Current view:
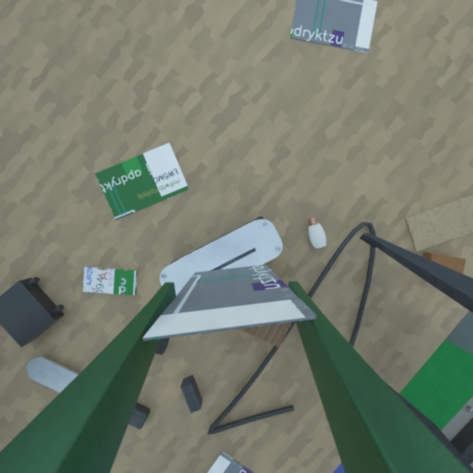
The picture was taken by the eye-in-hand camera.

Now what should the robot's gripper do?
Twist the held plastic card 22 degrees anticlockwise, as seen from its back end. Shift the held plastic card 5 mm to the left and 1 mm toward the top of the picture. Then slide it straight in.

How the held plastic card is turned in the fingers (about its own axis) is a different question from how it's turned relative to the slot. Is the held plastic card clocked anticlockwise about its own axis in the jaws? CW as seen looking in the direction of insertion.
yes

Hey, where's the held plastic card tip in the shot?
[230, 268]

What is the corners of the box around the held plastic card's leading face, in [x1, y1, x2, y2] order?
[196, 264, 264, 273]

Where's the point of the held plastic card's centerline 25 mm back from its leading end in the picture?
[231, 277]

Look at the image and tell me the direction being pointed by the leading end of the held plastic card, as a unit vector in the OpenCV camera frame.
[-0.05, -0.01, 1.00]

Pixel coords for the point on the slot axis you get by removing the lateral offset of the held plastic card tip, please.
[223, 267]

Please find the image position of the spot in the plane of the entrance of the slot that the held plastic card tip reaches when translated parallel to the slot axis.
[231, 266]
